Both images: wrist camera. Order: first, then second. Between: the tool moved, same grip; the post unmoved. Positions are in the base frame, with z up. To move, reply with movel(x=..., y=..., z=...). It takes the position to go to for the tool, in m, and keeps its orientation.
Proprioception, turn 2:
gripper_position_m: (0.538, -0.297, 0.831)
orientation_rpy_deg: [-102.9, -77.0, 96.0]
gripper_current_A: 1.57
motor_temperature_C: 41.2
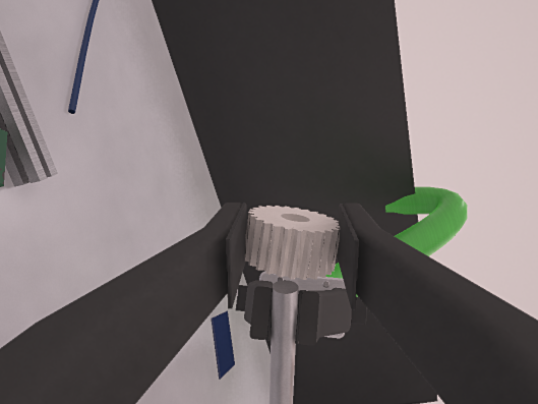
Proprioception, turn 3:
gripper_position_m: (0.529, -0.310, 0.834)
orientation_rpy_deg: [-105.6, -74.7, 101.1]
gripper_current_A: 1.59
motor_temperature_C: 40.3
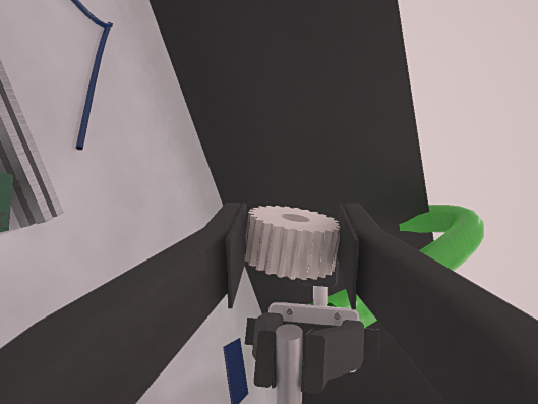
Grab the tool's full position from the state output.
(0.529, -0.310, 0.834)
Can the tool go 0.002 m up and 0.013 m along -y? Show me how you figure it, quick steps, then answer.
Now at (0.529, -0.310, 0.834)
Move by (0.000, -0.013, 0.002)
x: 0.529 + 0.000 = 0.529
y: -0.310 - 0.013 = -0.323
z: 0.834 + 0.002 = 0.836
Answer: movel(x=0.529, y=-0.323, z=0.836)
